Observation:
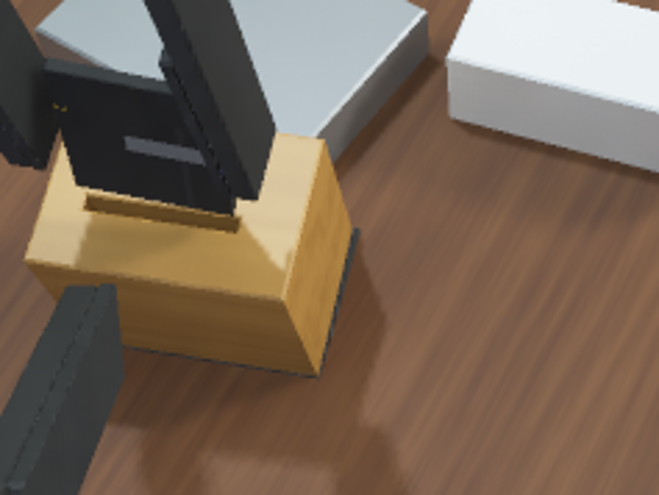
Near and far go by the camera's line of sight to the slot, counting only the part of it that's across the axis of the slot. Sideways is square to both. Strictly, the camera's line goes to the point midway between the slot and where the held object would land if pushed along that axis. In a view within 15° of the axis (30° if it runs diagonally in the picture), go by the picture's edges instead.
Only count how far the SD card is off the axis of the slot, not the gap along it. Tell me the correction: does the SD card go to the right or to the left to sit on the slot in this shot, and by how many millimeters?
To the left, 0.7 millimeters
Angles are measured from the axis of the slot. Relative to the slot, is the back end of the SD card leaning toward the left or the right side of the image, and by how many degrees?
Toward the right side, 8 degrees
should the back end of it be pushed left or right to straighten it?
left
